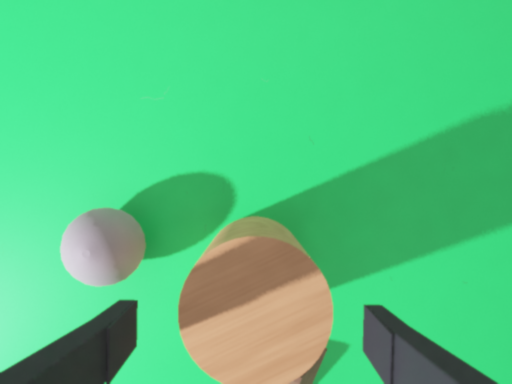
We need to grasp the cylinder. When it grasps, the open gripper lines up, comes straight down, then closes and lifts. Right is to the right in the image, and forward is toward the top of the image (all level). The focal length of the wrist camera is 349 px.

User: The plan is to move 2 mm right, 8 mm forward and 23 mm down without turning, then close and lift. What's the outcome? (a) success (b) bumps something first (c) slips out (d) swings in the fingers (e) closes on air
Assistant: a
